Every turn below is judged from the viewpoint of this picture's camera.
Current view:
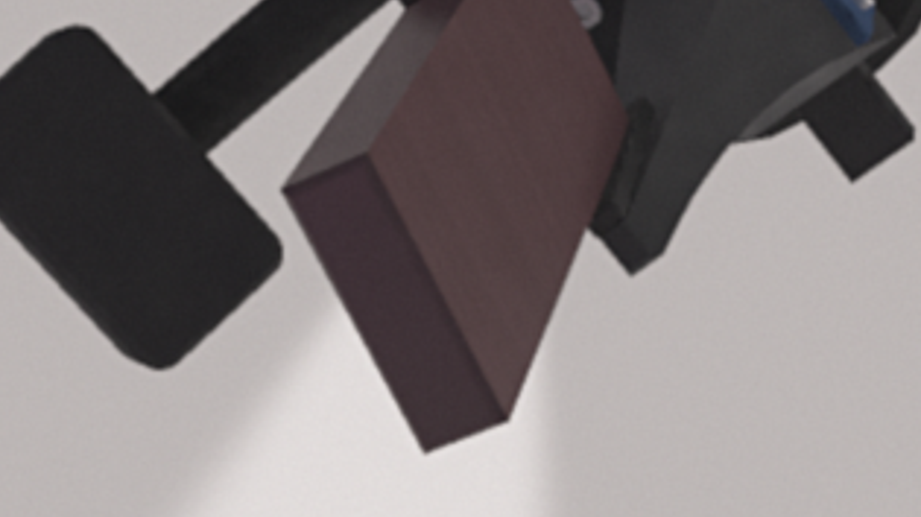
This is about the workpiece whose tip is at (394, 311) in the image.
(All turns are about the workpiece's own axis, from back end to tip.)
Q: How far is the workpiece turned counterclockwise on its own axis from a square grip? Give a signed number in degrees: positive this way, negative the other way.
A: -13.0

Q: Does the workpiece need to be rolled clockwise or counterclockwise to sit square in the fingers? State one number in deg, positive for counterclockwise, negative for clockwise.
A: +13.0
